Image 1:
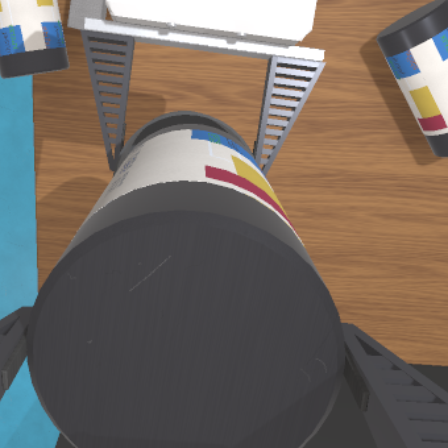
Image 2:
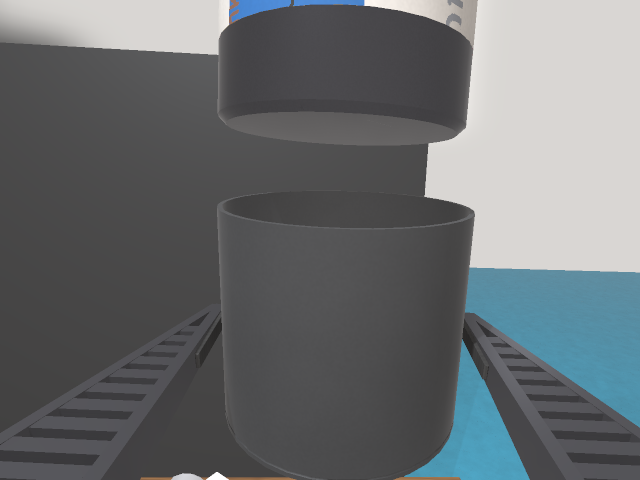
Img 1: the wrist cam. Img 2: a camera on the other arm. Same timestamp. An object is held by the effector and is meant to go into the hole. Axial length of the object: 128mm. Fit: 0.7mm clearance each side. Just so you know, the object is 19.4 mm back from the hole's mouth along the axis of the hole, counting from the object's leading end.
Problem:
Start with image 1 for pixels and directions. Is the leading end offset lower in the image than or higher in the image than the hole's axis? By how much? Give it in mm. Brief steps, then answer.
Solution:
Leading end at [189, 198], hole at [185, 186]
Gap along the axis ≈ 19.4 mm
Pushed straight in, it lands at [188, 191]
Its miss has a component of 4.6 px down in the image
Scale that way ≈ 2.1 px/mm
Offset = 4.6 / 2.1 = 2.2 mm
So: 2.2 mm lower
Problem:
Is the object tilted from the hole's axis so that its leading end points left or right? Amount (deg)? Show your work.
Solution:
Leading end at [189, 198]
50 mm back along its center line: [187, 237]
If it were straight, that would be at [193, 224]
The difference has a component of 5.5 px left
At about 2.92 px/mm, that's 5.5 / 2.92 = 1.9 mm
Its back end leans asin(1.9 / 50) = 2° that way, so its leading end points right
So: 2° right
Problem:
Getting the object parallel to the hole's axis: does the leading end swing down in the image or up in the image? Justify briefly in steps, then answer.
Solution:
Leading end at [189, 198]
50 mm back along its center line: [187, 237]
If it were straight, that would be at [193, 224]
The difference has a component of 13.2 px down in the image
At about 2.84 px/mm, that's 13.2 / 2.84 = 4.6 mm
Its back end leans asin(4.6 / 50) = 5° that way, so its leading end points up in the image
So: down
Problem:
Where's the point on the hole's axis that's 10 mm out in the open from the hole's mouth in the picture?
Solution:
[186, 190]
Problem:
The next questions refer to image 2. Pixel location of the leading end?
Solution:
[340, 133]
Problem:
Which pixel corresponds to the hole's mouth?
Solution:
[344, 204]
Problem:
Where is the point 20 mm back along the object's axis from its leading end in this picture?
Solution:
[344, 56]
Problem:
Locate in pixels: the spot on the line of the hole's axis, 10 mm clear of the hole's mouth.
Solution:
[345, 168]
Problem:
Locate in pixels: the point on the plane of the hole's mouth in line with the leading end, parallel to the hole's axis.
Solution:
[339, 203]
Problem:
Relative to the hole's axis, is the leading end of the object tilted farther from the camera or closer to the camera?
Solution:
closer
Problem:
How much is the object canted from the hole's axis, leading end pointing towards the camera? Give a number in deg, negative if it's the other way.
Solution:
6
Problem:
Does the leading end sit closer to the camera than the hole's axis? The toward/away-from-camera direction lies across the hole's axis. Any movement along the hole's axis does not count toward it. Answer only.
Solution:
no
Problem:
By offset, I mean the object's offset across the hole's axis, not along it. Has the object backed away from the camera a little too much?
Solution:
Yes
